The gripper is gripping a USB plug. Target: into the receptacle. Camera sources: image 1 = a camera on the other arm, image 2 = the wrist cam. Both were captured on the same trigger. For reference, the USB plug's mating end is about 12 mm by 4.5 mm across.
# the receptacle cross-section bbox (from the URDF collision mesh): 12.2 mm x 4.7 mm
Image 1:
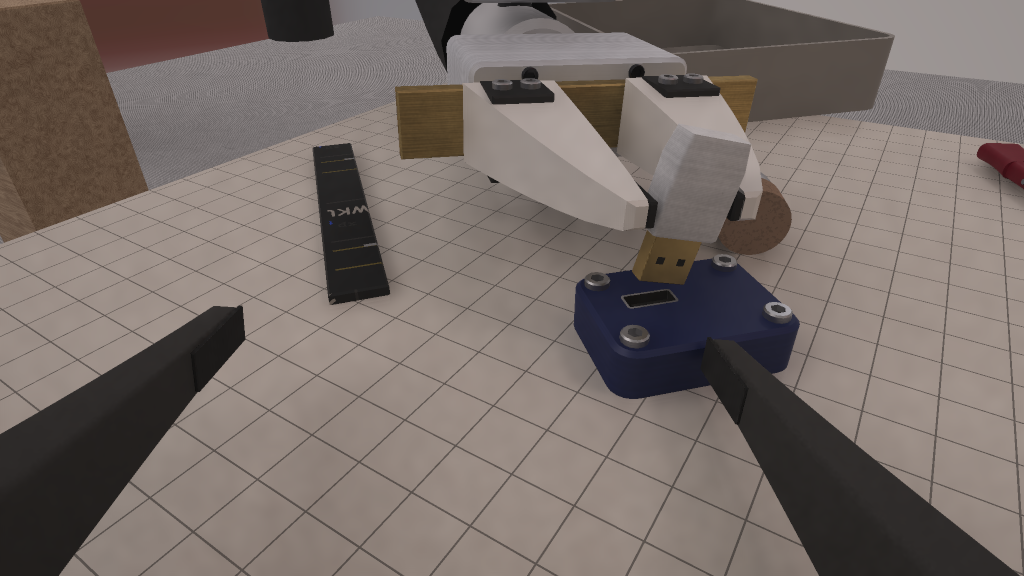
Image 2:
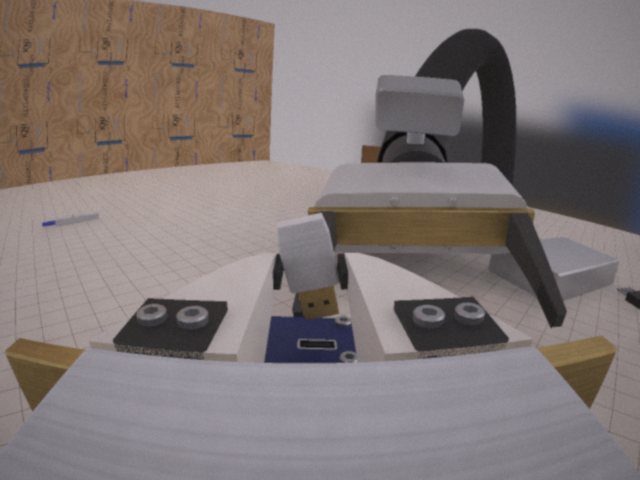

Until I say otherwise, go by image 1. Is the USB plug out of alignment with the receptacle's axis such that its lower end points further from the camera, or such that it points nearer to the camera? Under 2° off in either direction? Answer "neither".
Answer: Nearer
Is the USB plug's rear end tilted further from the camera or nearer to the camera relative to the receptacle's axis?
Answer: Further
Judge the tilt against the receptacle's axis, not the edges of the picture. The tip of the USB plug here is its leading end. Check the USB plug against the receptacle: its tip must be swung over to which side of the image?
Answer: Right
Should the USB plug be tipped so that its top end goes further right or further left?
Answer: left
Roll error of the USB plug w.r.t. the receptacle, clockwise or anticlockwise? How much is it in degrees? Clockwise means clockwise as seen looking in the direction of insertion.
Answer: 0°
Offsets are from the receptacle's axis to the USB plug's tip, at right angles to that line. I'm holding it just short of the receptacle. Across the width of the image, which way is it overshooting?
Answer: To the right.
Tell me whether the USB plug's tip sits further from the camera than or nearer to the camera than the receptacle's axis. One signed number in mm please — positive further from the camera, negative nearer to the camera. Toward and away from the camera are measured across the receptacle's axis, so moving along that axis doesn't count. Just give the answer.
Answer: -5.1
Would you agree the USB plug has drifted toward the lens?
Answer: Yes
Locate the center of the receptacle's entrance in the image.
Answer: (649, 298)
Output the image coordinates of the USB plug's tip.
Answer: (657, 278)
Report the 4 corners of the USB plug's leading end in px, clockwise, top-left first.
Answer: (631, 271), (675, 275), (684, 285), (638, 281)
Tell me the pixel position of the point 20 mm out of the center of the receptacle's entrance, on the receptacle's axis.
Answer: (658, 226)
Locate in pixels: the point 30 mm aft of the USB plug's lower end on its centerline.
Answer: (706, 154)
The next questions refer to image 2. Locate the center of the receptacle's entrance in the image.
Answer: (317, 344)
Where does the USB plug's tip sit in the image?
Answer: (322, 314)
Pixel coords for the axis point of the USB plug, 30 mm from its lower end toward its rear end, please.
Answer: (302, 233)
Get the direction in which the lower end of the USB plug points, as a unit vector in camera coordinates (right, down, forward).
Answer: [0.21, 0.93, 0.29]
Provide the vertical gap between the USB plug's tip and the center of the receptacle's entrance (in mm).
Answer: 9.1 mm
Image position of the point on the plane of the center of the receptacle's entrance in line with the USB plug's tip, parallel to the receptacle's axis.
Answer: (320, 336)
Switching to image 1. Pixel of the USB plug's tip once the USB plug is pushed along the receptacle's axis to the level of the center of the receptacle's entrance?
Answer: (653, 310)
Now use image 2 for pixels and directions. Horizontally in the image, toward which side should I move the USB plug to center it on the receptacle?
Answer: The left.
